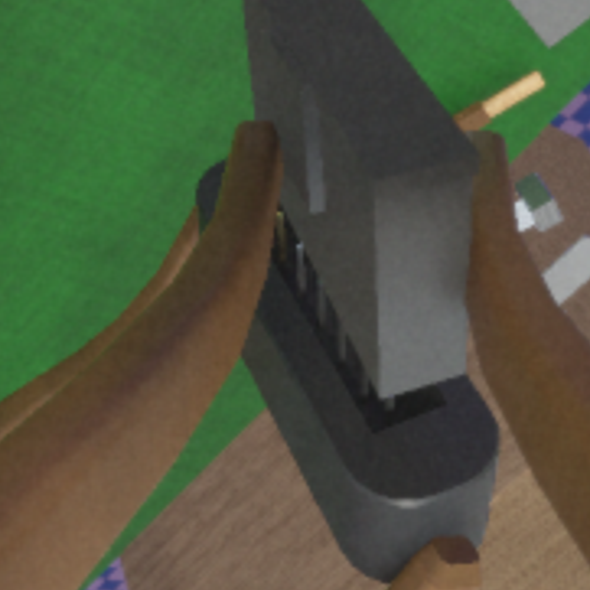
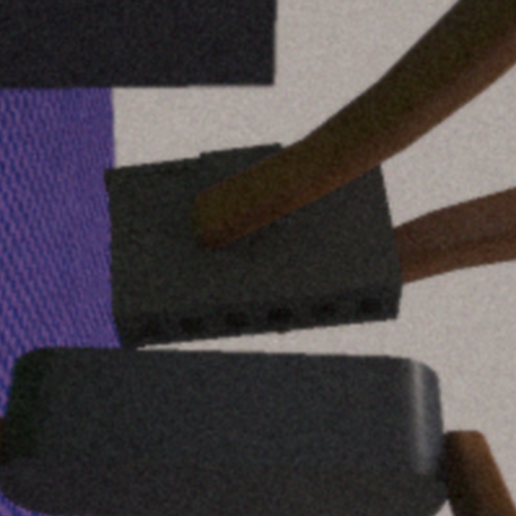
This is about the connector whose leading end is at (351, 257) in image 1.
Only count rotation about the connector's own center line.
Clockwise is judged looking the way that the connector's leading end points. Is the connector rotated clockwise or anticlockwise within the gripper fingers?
Anticlockwise
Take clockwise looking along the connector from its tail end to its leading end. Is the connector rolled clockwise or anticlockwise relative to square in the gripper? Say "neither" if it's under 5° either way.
Anticlockwise
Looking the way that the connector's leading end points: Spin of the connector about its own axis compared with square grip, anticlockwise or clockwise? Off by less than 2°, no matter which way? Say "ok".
Anticlockwise
